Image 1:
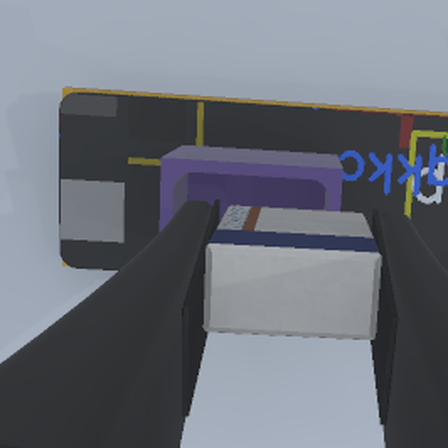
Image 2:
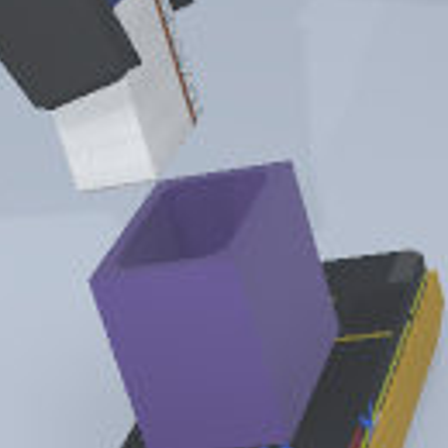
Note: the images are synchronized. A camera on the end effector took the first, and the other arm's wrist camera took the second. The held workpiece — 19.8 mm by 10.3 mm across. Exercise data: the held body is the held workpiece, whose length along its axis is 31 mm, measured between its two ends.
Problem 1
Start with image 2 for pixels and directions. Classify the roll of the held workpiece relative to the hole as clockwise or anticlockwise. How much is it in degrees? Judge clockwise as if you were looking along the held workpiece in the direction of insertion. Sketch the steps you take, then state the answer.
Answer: Across its tip, its midline runs from (110, 161) to (178, 150)
Matched to the hole, that would run from (110, 161) to (178, 150)
So it's rolled about 0°
Answer: 0°

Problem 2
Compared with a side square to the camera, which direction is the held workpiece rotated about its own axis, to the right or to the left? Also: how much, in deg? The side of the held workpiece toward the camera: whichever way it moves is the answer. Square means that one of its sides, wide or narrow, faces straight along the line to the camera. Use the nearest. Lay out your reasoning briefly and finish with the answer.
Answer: Across its tip, its midline runs from (110, 161) to (178, 150)
Square to the camera, that would run from (108, 167) to (179, 144)
So it's rolled about 25° to the left
Answer: left, 25°

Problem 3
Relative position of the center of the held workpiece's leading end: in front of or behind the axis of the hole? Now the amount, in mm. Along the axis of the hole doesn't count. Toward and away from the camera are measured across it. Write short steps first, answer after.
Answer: Tip at (144, 156), hole at (193, 217)
Gap along the axis ≈ 12.0 mm
Pushed straight in, it lands at (172, 244)
Its miss has a component of 19.3 px toward the viewer
Scale that way ≈ 2.97 px/mm
Offset = 19.3 / 2.97 = 6.5 mm
Answer: in front, 6.5 mm

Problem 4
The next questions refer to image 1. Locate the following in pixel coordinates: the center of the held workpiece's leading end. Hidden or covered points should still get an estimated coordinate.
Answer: (294, 243)

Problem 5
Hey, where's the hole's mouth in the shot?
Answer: (249, 223)

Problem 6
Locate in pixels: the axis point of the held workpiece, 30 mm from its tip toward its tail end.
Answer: (292, 292)

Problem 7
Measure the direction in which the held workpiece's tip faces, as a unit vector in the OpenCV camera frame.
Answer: [-0.05, -0.21, 0.98]

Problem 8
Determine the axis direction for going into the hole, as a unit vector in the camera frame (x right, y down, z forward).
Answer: [-0.05, -0.21, 0.98]

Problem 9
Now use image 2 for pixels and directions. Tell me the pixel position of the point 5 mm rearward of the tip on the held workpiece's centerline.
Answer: (132, 118)

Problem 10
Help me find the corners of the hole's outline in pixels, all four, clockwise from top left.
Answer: (167, 184), (273, 168), (223, 254), (107, 270)

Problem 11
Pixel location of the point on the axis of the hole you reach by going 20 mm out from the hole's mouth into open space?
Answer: (147, 72)

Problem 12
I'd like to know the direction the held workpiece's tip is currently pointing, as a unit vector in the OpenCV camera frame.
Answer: [0.28, 0.88, 0.40]

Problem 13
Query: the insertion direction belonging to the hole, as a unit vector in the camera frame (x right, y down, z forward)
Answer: [0.28, 0.88, 0.40]

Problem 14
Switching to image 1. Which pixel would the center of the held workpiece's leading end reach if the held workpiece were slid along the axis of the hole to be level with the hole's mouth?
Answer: (295, 229)
